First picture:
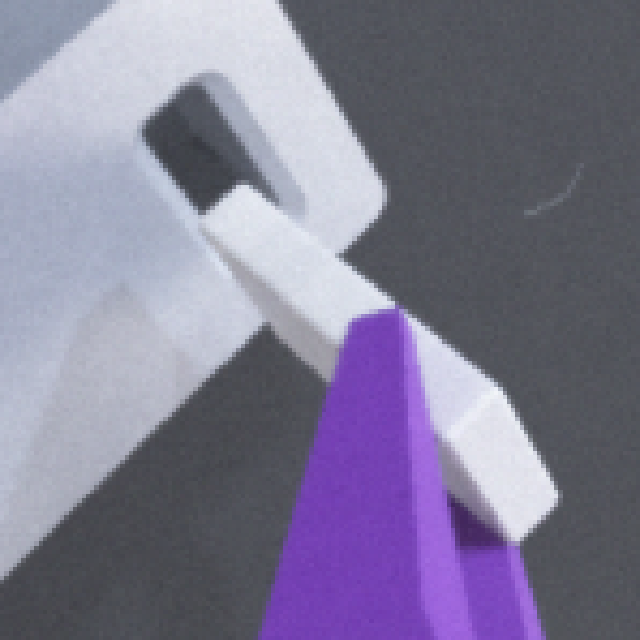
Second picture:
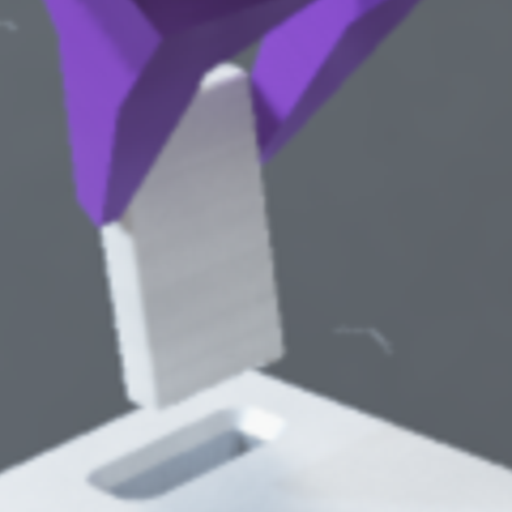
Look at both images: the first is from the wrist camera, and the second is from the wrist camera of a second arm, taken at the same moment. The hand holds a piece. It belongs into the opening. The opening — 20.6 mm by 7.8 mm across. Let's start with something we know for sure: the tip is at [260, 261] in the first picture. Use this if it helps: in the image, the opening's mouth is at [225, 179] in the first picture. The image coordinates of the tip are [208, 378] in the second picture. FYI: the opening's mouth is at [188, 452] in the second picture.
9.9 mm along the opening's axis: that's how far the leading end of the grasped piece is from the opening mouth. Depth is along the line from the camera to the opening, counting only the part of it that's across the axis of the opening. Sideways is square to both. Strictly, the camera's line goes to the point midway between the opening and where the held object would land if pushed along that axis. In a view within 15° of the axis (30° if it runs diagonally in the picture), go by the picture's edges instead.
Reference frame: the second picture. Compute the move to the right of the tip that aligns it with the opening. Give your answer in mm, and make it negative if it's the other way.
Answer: -4
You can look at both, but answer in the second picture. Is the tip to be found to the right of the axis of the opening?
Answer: yes
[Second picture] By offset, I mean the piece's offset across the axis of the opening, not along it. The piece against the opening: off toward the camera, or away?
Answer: toward the camera
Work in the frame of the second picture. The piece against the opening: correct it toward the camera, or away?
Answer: away
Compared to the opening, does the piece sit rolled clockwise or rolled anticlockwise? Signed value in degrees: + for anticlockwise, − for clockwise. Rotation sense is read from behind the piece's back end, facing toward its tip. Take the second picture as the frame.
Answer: -1
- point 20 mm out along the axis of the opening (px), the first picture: [343, 276]
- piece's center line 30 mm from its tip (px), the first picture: [466, 439]
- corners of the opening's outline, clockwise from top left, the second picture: [97, 477], [233, 411], [276, 428], [139, 496]
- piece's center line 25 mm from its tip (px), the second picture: [178, 175]
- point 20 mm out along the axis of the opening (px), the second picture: [164, 296]
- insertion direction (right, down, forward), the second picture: [0.07, 0.89, 0.45]
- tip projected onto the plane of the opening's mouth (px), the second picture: [219, 455]
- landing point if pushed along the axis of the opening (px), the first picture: [206, 215]
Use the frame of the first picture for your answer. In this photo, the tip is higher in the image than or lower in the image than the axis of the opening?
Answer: lower
